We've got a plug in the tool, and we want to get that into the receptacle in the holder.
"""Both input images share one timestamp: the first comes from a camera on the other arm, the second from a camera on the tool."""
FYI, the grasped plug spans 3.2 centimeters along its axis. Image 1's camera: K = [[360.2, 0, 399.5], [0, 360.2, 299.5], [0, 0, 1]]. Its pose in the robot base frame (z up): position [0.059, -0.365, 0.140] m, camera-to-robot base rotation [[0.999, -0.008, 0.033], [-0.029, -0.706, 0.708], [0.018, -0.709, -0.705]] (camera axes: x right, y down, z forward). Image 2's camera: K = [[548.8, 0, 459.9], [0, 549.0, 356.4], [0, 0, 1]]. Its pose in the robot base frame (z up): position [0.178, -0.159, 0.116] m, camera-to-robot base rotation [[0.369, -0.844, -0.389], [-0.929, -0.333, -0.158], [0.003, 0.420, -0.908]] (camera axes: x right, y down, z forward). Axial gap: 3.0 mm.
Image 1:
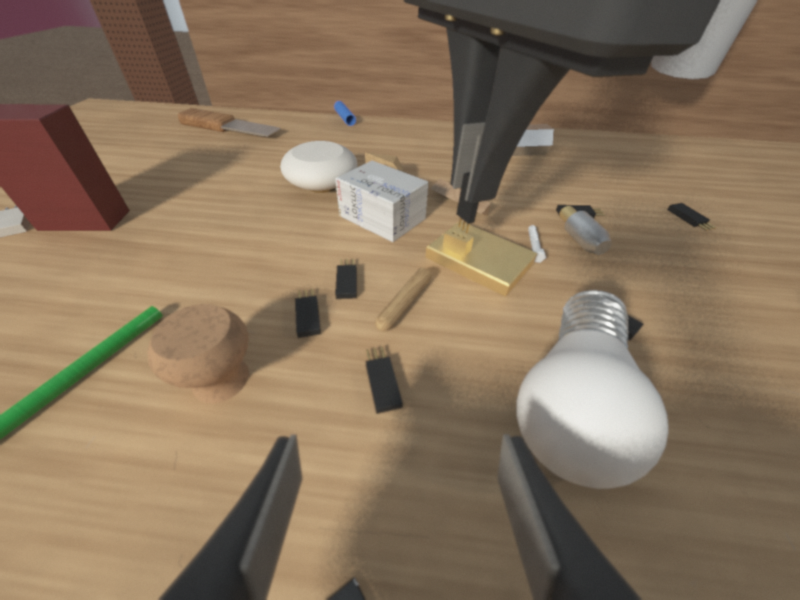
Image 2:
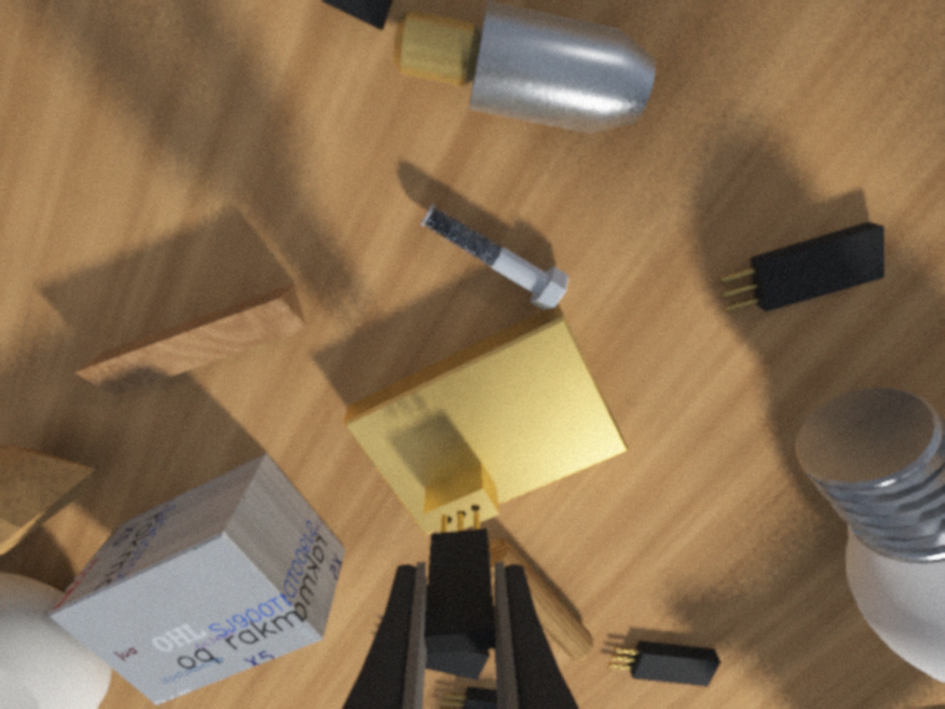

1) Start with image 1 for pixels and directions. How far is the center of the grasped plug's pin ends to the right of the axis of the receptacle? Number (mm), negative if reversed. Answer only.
1.7
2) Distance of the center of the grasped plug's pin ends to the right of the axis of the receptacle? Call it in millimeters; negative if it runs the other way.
1.7
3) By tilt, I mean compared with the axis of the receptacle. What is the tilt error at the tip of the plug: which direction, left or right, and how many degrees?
Left, 2°
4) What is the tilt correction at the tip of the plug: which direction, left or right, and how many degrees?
Right, 2°
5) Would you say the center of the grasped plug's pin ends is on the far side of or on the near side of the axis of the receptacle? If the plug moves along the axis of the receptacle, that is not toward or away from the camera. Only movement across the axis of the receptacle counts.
Far side
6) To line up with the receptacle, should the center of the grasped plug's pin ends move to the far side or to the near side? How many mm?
Near side, 1.5 mm
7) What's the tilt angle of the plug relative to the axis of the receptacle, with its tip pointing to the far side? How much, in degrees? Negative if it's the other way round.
-2
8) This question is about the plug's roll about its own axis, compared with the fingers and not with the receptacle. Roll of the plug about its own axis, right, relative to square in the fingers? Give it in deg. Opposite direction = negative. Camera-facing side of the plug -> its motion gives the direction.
6
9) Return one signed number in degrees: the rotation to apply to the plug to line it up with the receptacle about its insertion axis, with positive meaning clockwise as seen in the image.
-22
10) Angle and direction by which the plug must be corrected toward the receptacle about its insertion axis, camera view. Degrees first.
22° counterclockwise
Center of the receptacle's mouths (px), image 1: (459, 235)
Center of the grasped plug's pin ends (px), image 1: (462, 229)
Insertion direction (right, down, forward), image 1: [-0.02, 0.71, 0.71]
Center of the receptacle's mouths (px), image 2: (461, 514)
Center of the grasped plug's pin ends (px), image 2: (460, 515)
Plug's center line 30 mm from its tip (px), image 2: (460, 632)
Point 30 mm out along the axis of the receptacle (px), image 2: (462, 631)
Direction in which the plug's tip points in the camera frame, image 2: [0.00, -0.38, 0.92]
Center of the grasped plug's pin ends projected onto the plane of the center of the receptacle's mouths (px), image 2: (460, 506)
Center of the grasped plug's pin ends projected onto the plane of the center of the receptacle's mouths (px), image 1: (462, 234)
